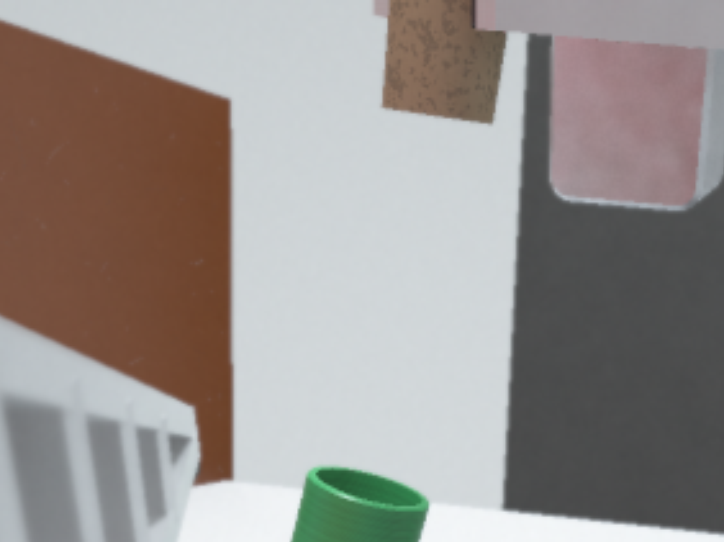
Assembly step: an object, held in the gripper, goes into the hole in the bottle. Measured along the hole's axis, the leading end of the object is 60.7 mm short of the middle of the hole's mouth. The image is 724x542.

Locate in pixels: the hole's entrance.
(369, 486)

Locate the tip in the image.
(437, 116)

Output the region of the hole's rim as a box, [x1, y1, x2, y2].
[316, 468, 422, 506]

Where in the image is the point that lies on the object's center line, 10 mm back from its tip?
(445, 45)

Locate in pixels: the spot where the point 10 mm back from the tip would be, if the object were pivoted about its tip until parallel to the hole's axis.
(454, 47)

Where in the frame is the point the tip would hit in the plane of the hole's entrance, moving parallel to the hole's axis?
(345, 481)

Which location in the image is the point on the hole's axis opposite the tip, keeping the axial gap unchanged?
(463, 124)

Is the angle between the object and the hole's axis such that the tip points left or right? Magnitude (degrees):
Right, 8°

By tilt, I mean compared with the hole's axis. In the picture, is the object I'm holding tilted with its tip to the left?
No

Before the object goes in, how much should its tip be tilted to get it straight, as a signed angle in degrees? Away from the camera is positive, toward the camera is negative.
-4°

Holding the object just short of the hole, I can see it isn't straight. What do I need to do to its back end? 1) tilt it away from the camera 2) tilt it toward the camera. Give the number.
1

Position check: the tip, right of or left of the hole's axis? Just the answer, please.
Left

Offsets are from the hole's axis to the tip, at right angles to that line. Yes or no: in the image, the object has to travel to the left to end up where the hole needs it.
No

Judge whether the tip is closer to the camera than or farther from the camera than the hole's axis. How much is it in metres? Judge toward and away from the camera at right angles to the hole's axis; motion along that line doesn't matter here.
Closer, 0.001 m

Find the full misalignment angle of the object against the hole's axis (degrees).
9°
